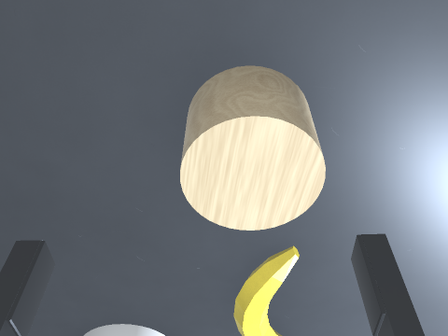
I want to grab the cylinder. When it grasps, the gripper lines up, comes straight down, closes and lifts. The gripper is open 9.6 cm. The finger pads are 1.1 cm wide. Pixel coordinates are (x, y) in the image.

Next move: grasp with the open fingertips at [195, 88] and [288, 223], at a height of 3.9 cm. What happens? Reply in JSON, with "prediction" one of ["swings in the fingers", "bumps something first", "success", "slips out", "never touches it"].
{"prediction": "success"}
